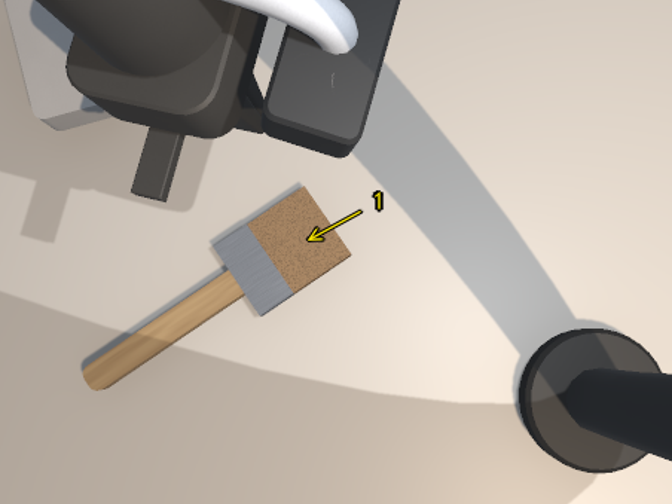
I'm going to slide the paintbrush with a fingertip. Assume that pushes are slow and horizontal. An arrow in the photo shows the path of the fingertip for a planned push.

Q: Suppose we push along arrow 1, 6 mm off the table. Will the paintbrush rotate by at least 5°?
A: No

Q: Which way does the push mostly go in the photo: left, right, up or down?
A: left

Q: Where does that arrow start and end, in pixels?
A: From (360, 211) to (309, 239)
